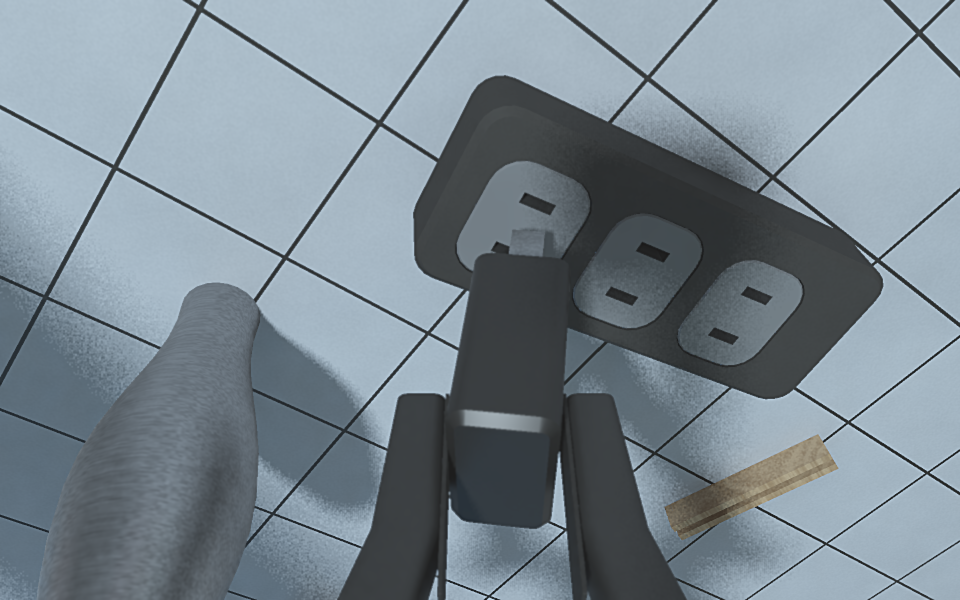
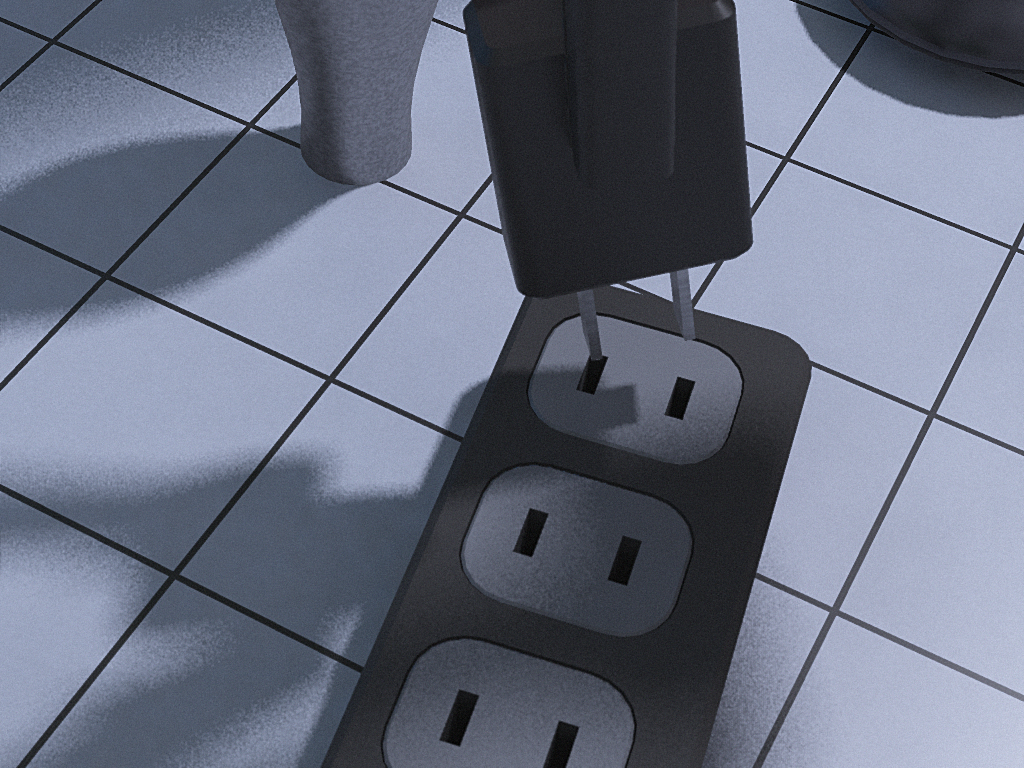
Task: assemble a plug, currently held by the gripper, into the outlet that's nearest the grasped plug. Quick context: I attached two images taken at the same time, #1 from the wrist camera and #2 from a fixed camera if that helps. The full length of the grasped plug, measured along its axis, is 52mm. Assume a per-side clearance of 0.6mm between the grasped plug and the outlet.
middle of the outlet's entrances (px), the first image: [522, 228]
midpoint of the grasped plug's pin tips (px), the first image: [527, 256]
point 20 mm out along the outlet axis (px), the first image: [535, 281]
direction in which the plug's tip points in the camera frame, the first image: [0.12, -0.71, 0.69]
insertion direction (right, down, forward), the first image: [-0.08, -0.58, 0.81]
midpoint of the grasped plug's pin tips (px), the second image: [639, 337]
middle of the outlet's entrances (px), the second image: [636, 385]
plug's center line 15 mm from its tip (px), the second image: [627, 248]
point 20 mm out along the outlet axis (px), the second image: [653, 288]
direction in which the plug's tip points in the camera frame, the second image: [0.14, 0.75, 0.64]
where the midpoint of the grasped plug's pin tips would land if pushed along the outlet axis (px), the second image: [630, 384]
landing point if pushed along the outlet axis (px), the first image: [521, 231]

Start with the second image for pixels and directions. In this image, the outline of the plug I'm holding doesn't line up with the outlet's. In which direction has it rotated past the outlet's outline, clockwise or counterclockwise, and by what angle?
Counterclockwise, 27°.

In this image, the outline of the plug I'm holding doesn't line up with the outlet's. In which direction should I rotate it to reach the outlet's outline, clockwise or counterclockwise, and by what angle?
Clockwise, 27°.

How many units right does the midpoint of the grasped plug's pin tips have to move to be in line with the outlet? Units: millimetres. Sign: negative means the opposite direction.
0.7

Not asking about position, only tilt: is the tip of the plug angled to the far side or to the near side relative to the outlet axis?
near side

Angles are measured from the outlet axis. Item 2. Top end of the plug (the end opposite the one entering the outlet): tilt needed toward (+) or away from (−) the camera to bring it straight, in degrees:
8°

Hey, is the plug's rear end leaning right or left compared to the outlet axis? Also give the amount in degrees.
left, 13°

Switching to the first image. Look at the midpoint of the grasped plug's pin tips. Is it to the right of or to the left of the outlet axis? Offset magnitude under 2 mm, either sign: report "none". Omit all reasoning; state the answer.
none
